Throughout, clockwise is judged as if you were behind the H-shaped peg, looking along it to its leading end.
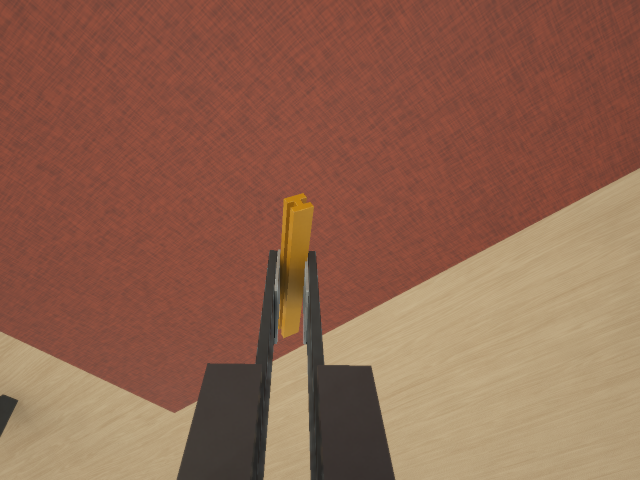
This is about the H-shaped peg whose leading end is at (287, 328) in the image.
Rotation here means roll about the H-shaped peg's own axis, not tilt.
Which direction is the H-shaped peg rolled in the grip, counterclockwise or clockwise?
counterclockwise
